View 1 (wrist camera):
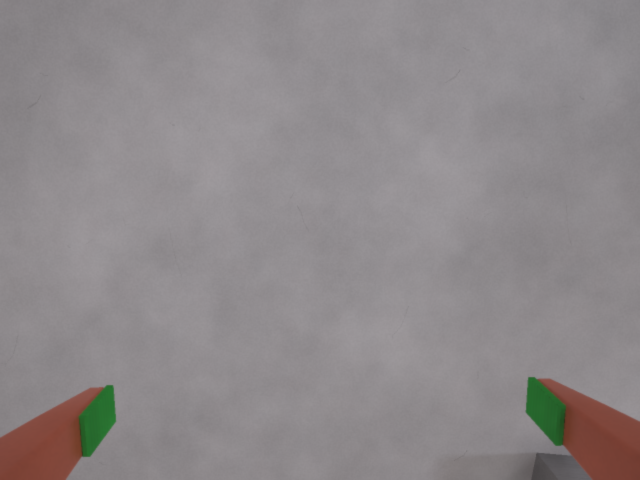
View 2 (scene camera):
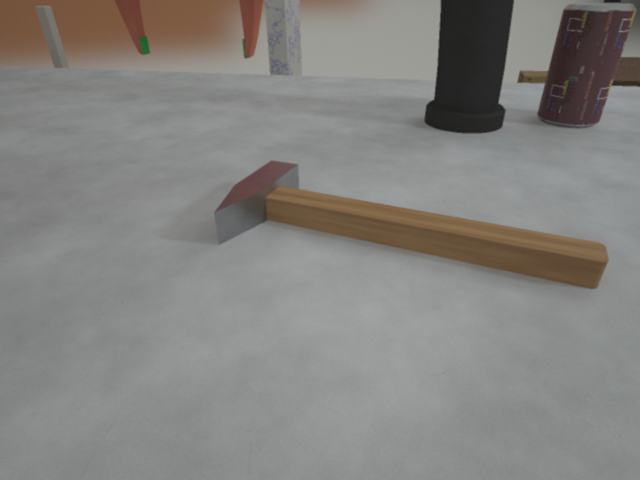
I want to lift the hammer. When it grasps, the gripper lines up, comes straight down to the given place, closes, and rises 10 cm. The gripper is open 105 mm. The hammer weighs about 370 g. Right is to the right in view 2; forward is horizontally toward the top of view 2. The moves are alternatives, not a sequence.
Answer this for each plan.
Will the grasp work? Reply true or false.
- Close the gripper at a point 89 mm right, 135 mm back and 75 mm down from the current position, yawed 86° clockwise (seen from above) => true
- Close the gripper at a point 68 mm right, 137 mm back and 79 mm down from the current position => false
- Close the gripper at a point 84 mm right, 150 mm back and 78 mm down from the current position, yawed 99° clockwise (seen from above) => true
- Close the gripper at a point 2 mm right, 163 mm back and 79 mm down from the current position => false
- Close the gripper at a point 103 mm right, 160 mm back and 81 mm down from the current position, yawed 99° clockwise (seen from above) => true
